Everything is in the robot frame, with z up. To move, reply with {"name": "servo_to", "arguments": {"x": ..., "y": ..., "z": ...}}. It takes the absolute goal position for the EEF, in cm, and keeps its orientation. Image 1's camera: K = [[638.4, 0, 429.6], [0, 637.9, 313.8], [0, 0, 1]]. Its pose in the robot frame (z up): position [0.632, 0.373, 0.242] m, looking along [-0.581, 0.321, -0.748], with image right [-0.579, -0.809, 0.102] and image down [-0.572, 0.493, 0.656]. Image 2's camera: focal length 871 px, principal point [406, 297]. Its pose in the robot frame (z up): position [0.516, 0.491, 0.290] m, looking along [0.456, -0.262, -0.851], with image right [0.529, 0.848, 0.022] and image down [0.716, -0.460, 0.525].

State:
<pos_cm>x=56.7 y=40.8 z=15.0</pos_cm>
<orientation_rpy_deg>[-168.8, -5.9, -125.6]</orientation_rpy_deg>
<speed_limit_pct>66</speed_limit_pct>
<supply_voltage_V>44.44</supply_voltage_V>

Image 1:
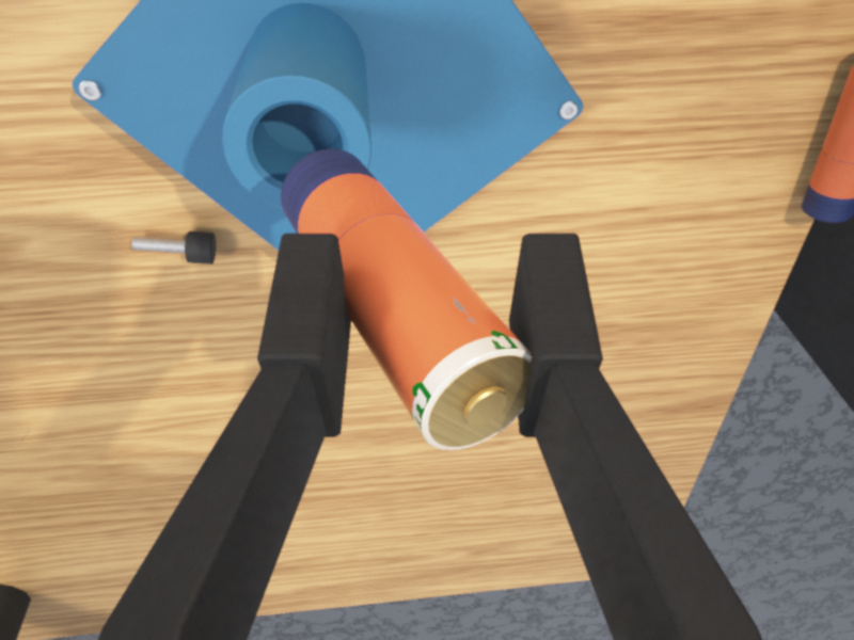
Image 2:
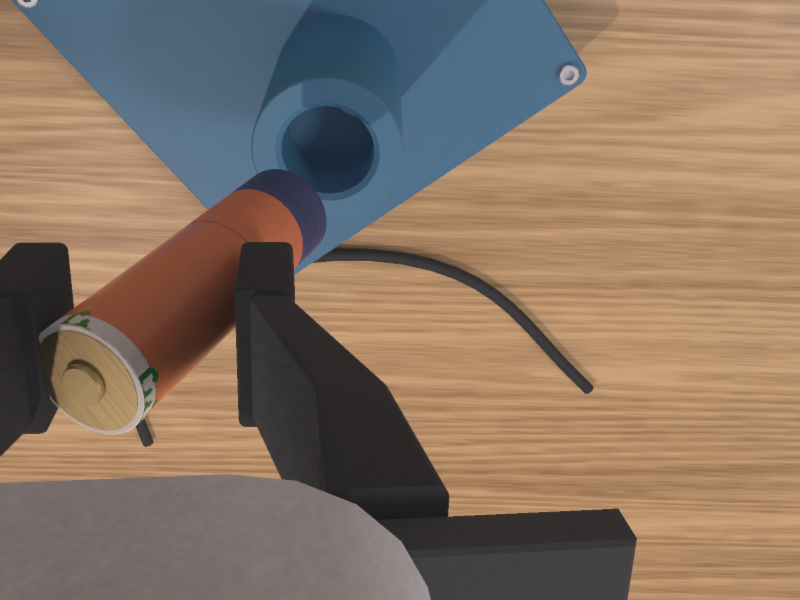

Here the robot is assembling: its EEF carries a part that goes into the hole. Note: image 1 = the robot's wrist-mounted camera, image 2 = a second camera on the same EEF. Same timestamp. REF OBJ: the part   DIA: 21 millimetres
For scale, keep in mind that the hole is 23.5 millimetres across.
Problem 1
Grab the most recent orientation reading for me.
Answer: [-168.8, -5.9, -125.6]

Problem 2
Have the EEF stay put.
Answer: {"name": "servo_to", "arguments": {"x": 56.7, "y": 40.8, "z": 15.0}}

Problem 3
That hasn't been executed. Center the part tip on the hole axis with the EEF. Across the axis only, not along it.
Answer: {"name": "servo_to", "arguments": {"x": 56.9, "y": 41.6, "z": 15.0}}
